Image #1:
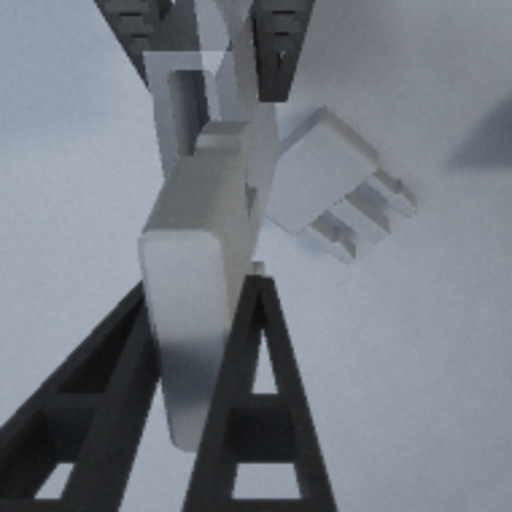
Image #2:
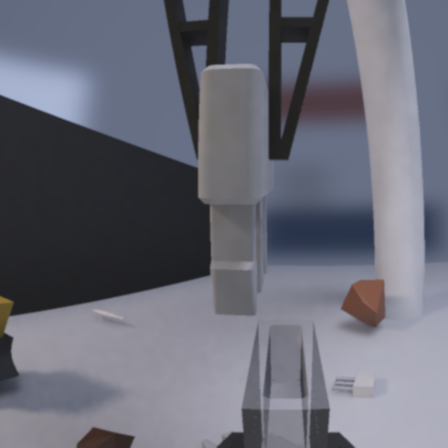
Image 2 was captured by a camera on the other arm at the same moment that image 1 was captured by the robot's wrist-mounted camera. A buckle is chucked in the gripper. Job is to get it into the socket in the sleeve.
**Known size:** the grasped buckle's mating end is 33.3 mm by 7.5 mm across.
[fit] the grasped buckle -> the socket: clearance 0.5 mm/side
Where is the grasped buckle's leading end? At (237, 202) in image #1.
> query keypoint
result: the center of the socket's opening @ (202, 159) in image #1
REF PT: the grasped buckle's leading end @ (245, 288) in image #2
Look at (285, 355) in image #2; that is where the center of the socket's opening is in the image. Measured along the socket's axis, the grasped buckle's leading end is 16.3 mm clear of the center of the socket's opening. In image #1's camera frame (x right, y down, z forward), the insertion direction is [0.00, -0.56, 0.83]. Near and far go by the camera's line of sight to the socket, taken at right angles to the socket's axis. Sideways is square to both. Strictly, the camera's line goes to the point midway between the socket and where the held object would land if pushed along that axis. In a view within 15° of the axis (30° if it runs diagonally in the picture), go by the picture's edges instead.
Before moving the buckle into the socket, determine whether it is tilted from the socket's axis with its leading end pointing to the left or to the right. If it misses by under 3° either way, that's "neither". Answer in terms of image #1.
neither
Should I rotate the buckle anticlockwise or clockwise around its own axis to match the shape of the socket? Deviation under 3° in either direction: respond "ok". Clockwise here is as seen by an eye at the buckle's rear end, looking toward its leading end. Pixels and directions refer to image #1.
ok
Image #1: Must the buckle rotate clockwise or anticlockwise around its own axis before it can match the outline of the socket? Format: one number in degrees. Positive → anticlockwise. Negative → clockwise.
1
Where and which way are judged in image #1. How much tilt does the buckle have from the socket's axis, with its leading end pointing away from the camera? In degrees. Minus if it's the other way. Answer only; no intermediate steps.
0
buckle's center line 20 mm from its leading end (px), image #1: (219, 265)
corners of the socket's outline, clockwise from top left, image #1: (165, 70), (214, 70), (235, 239), (192, 240)
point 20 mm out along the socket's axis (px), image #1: (182, 212)
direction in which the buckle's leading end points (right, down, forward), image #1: [0.00, -0.56, 0.83]
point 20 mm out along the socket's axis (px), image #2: (285, 272)
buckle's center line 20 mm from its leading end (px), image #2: (243, 196)
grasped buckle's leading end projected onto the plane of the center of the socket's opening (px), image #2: (247, 354)
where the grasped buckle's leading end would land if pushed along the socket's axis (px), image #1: (250, 160)
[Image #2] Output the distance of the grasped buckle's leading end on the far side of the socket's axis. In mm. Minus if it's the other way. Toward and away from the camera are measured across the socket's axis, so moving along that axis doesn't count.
0.7
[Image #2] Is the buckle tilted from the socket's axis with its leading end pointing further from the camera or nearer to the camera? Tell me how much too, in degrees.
0°
